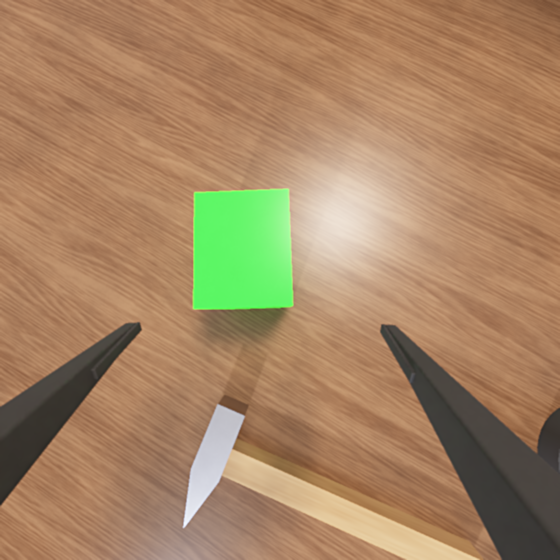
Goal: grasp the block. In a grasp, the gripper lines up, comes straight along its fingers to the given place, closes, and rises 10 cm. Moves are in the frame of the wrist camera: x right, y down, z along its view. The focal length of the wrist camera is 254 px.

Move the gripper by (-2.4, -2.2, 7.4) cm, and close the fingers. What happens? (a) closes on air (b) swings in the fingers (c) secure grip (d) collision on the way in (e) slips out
c

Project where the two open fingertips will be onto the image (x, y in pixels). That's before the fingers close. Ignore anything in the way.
(165, 275) and (304, 275)

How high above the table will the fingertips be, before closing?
5.9 cm

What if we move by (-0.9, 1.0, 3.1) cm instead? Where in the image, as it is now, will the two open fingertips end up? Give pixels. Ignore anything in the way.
(155, 333) and (339, 335)

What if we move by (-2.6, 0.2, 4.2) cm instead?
(136, 317) and (306, 318)
